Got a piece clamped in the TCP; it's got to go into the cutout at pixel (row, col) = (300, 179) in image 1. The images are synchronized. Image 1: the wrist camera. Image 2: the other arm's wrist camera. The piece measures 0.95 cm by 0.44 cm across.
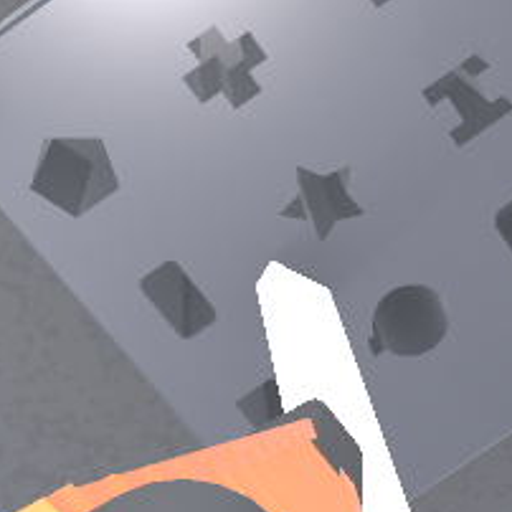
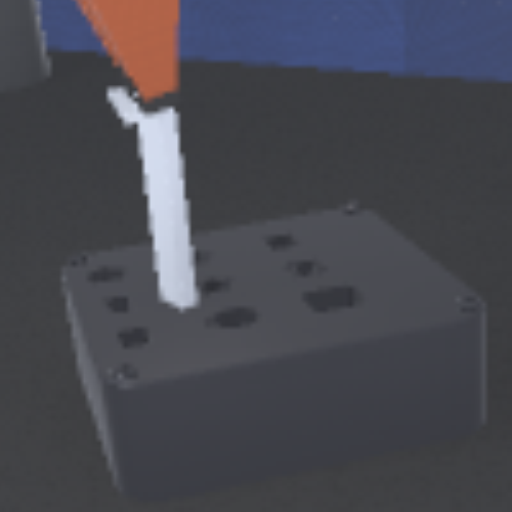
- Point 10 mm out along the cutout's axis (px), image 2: (113, 265)
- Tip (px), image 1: (292, 287)
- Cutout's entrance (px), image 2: (119, 303)
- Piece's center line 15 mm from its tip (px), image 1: (307, 338)
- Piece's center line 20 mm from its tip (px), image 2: (169, 223)
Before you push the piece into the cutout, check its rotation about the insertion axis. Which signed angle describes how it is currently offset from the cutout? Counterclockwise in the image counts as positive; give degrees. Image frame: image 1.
+24°
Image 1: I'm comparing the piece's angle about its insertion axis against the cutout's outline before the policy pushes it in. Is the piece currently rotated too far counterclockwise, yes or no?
Yes.
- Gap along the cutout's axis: 0.6 mm
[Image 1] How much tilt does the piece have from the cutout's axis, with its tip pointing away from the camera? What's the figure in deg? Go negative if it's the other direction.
-3
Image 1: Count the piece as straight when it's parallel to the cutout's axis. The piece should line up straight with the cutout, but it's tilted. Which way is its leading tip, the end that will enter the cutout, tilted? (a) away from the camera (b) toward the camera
b
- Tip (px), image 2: (179, 301)
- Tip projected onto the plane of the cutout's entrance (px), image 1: (292, 285)
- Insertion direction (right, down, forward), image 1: [-0.15, -0.32, 0.94]
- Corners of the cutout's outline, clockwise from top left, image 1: (137, 283), (172, 259), (219, 317), (186, 340)
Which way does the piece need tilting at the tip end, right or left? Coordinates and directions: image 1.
Right
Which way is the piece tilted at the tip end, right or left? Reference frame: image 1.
Left
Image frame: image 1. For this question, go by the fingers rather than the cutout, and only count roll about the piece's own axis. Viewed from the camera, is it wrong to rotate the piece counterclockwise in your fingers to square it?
Yes
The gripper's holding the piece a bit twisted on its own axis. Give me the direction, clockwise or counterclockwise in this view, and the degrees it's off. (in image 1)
Counterclockwise, 24°
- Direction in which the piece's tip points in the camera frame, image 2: [0.10, 0.85, 0.52]
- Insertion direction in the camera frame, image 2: [0.11, 0.88, 0.47]
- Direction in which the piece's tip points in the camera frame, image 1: [-0.18, -0.36, 0.91]
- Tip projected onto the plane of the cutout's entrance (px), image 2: (179, 304)
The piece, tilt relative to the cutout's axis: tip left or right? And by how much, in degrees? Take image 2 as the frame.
0°
